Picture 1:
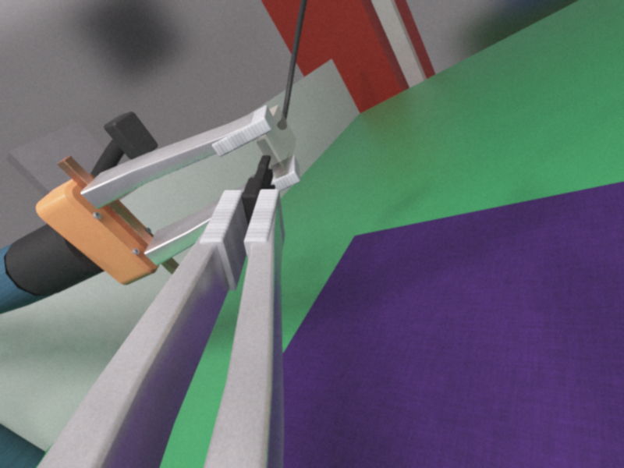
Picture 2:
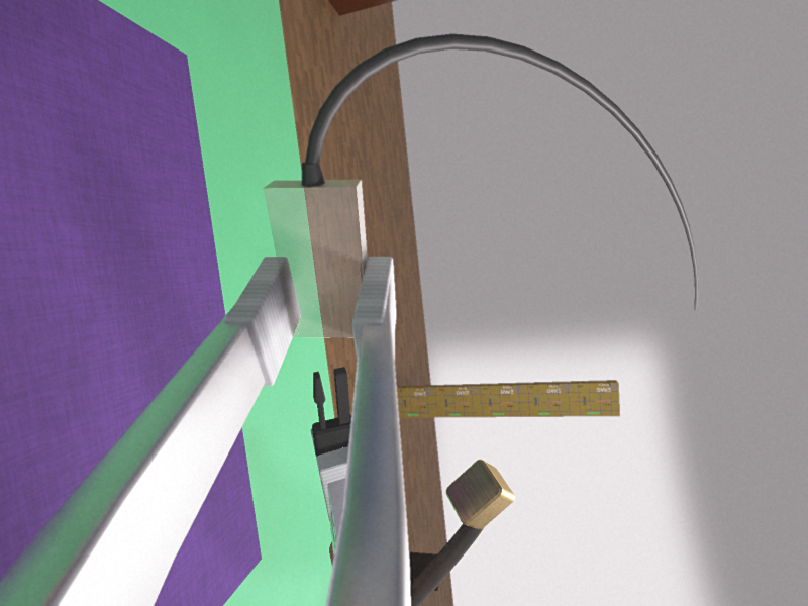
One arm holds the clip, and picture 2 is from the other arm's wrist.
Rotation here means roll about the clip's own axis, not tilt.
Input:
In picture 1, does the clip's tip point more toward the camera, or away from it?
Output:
Away
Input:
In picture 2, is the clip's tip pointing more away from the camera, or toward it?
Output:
Toward
